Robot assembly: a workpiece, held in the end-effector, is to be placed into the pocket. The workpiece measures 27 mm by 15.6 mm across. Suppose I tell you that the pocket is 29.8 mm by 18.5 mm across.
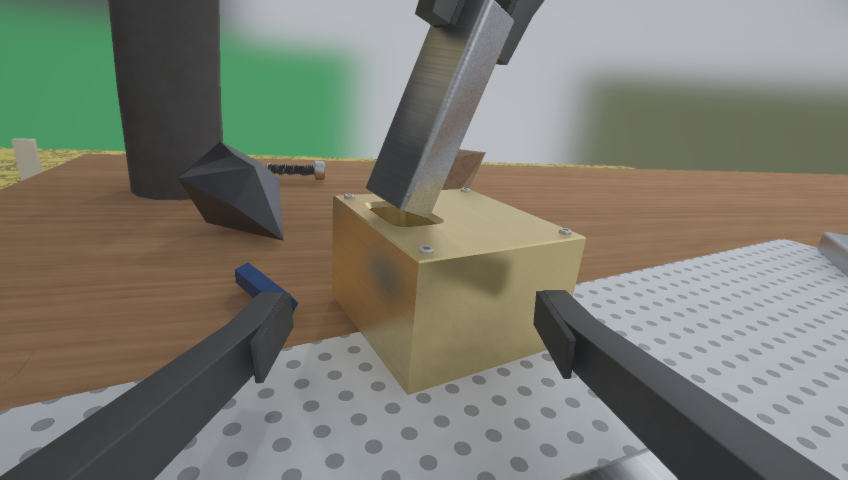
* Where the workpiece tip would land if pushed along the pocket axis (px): [395, 212]
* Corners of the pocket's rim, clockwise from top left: [365, 203], [405, 201], [442, 221], [398, 226]
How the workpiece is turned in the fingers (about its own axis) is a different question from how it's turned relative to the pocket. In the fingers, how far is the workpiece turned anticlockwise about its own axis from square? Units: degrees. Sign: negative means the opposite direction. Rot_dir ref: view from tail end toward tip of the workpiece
8
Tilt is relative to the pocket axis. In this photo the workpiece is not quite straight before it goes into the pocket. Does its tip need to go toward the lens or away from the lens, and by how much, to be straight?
Away from the lens, 9°
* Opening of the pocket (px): [402, 212]
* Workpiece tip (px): [396, 203]
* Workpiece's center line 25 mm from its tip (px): [421, 142]
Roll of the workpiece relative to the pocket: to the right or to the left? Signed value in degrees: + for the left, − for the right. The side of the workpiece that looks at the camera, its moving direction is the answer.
-8
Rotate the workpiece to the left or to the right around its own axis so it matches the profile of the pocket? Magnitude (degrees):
8° left
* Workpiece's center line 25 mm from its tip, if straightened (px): [400, 137]
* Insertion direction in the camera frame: [-0.08, 0.94, 0.34]
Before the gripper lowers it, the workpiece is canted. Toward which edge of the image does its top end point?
Right
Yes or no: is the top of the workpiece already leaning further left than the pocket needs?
no
